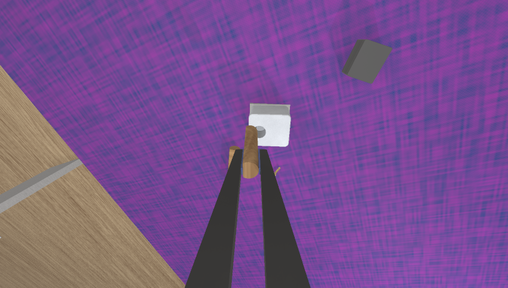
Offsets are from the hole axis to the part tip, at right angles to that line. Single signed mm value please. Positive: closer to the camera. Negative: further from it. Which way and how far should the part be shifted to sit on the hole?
-9.4
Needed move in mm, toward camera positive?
-9.4 mm
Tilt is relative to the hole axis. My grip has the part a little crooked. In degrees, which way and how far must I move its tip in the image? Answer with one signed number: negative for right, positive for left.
-4.2°
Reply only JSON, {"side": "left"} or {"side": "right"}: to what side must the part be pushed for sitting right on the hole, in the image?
{"side": "right"}
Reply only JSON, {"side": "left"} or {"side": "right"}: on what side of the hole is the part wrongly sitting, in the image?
{"side": "left"}
